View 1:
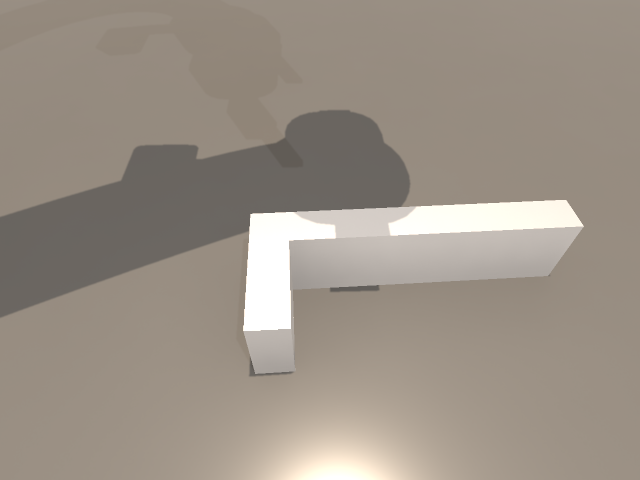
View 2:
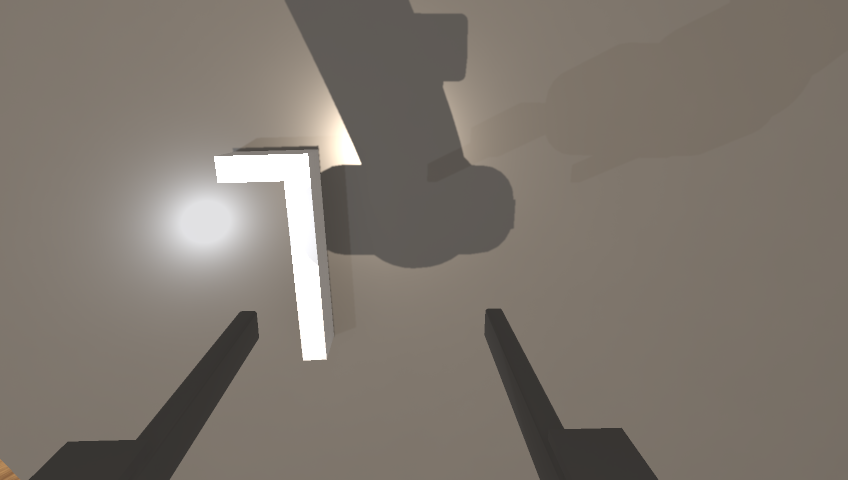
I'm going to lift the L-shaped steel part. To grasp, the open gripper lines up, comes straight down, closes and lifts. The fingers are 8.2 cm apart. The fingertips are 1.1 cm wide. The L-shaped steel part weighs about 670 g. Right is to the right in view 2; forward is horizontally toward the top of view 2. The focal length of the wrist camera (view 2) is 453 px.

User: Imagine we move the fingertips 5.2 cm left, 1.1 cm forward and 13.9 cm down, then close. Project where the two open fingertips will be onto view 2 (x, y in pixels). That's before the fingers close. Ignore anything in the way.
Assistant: (239, 214) and (367, 214)

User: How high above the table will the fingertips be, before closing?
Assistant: 0.6 cm

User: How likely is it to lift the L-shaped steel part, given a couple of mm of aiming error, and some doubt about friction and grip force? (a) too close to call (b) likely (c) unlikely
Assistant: b

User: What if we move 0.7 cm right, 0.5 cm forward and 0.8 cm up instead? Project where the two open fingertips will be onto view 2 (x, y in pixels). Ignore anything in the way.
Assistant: (270, 319) and (507, 316)

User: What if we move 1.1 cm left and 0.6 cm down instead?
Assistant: (234, 316) and (452, 314)

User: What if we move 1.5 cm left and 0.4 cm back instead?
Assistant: (219, 334) and (444, 331)

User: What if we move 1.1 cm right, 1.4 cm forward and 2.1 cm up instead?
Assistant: (269, 310) and (530, 307)

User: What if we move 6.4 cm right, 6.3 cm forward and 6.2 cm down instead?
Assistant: (426, 137) and (599, 139)

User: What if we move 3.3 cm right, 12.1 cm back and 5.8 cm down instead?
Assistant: (371, 475) and (516, 470)

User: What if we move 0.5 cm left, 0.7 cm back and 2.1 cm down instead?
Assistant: (264, 317) and (463, 314)

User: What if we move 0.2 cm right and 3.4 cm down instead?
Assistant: (287, 288) and (474, 287)
